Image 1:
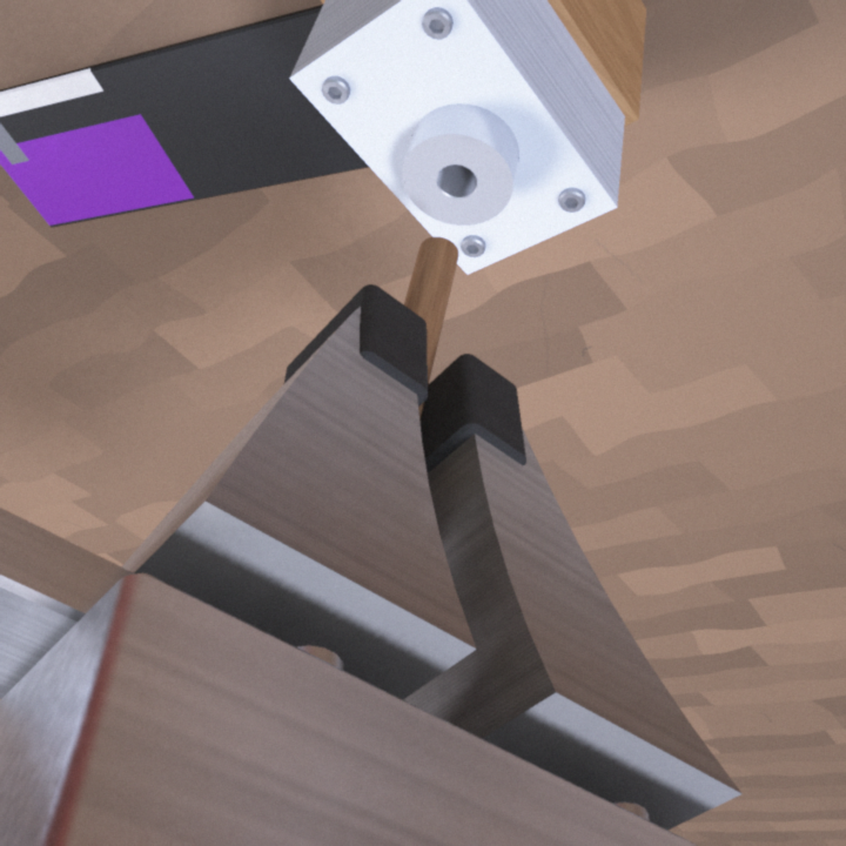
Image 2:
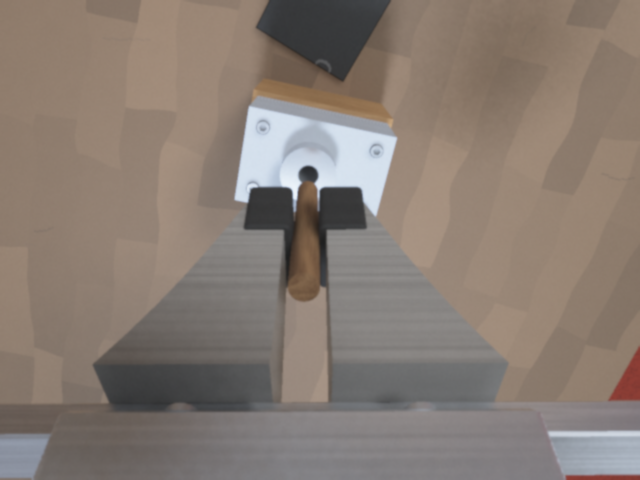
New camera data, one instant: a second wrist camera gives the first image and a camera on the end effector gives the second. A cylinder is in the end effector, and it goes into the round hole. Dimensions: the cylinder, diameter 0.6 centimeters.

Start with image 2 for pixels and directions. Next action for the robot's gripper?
It's lined up and straight, so guide it straight in.
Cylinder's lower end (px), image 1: (439, 252)
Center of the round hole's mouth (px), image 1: (457, 181)
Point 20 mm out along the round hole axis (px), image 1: (436, 267)
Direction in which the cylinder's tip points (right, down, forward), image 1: [0.18, -0.78, 0.60]
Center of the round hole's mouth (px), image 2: (308, 175)
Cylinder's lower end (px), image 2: (307, 191)
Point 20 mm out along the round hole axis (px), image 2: (307, 194)
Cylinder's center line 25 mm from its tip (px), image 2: (306, 221)
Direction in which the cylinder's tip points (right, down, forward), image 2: [-0.01, -0.39, 0.92]
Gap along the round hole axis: 17 mm
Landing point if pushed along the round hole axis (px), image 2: (308, 175)
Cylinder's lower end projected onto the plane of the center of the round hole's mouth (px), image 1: (456, 181)
